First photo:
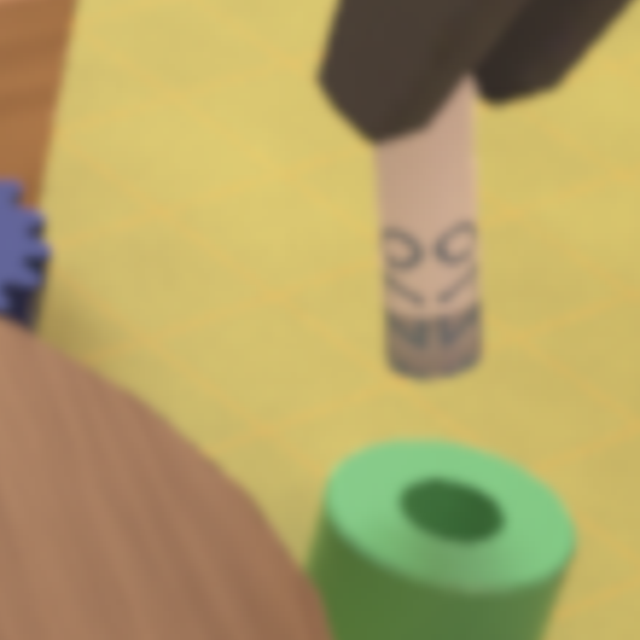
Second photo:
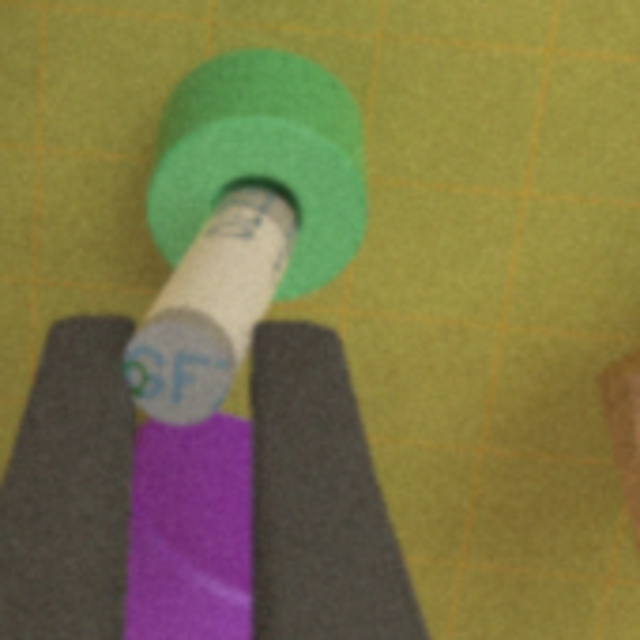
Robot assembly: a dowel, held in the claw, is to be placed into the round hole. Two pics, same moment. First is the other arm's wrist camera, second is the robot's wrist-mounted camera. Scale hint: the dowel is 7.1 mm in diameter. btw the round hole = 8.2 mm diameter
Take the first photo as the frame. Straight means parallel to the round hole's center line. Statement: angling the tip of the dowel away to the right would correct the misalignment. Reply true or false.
false
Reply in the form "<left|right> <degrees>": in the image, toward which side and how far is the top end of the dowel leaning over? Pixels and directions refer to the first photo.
left 17.1
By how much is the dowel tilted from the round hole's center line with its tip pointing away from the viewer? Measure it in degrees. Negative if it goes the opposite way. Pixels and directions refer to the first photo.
-0.7
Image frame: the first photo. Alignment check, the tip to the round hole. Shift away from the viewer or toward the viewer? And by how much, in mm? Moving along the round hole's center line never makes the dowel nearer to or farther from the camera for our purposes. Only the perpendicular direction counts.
3 mm toward
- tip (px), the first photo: (434, 356)
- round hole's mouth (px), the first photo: (451, 510)
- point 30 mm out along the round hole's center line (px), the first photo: (562, 153)
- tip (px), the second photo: (253, 230)
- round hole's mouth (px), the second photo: (255, 214)
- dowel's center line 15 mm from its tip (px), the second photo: (217, 296)
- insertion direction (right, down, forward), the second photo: [0.09, -0.43, 0.90]
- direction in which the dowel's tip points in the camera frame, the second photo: [0.24, -0.17, 0.96]
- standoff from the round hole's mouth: 10 mm
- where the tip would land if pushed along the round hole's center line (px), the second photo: (257, 162)
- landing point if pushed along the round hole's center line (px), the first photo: (399, 474)
